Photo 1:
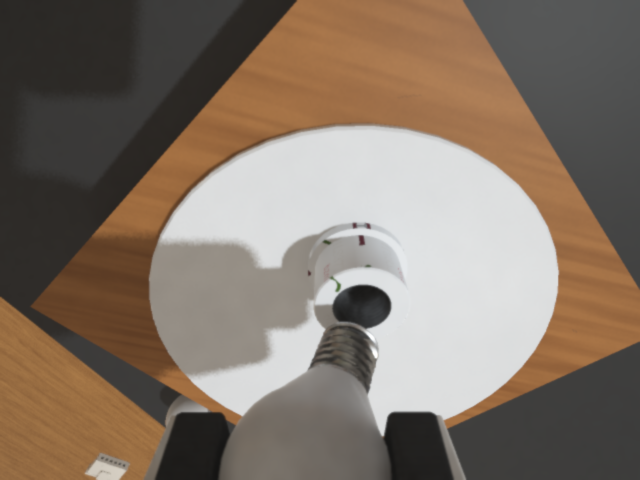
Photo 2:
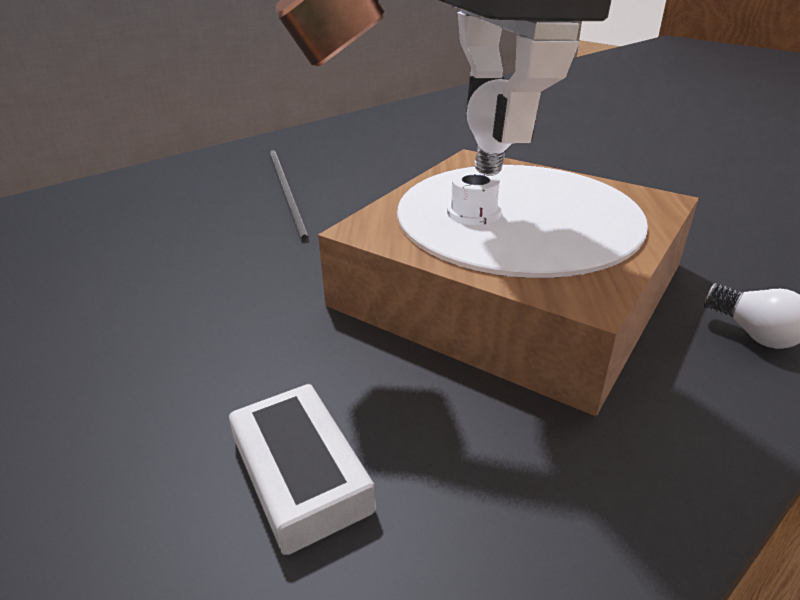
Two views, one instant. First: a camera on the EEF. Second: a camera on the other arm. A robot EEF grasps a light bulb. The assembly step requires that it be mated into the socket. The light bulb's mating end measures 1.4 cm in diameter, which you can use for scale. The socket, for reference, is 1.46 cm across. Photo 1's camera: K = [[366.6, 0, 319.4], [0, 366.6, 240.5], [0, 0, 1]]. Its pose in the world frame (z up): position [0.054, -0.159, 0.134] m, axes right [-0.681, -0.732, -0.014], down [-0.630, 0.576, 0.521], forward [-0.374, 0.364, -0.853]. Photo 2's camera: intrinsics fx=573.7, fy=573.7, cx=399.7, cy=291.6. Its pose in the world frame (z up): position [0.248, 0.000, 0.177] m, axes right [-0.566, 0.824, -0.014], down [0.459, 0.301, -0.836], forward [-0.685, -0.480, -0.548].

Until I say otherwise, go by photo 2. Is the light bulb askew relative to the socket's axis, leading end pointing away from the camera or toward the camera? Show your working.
If it were straight, the light bulb would be seen about 69° from end-on
It's seen about 52° from end-on
Its tail end leans 69 - 52 = 17° toward the camera, so its leading end points away from the camera
So: away

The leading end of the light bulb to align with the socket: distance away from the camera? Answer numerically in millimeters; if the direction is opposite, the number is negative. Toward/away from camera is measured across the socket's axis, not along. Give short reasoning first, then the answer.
Photo 2: leading end at (488, 167), socket at (475, 179)
Photo 1: leading end at (350, 343), socket at (361, 307)
Let g be the gap along the axis, d the offset away from photo 2's camera, and s the offset to the right in photo 2
s ≈ 5.7 mm
In photo 2 it looks 6.0 mm out along the axis: 0.93 g + 0.38 d = 6.0
In photo 1 it looks -3.6 mm across the axis (right is positive): 0.87 d - 0.49 s = -3.6
Solving: g = 6.8 mm, d = -0.9 mm
So: 0.9

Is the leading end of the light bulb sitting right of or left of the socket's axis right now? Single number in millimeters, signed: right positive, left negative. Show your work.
Leading end at (488, 167), socket at (475, 179)
Gap along the axis ≈ 6.9 mm
Pushed straight in, it lands at (487, 180)
Its miss has a component of 11.4 px right
Scale that way ≈ 2.01 px/mm
Offset = 11.4 / 2.01 = 5.7 mm
So: 5.7

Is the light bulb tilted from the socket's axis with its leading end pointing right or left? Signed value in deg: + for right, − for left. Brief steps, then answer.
Leading end at (488, 167)
30 mm back along its center line: (497, 114)
If it were straight, that would be at (492, 106)
The difference has a component of 5.7 px right
At about 2.2 px/mm, that's 5.7 / 2.2 = 2.6 mm
Its tail end leans asin(2.6 / 30) = 5° that way, so its leading end points left
So: -5

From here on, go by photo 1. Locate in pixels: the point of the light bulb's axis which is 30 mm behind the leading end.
(307, 467)

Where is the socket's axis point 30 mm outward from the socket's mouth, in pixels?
(376, 423)

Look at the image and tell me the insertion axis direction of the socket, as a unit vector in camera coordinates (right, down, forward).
[0.01, -0.52, 0.85]

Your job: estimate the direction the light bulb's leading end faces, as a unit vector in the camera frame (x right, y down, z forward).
[0.31, -0.48, 0.82]

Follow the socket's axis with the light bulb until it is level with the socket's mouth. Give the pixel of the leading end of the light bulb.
(349, 322)
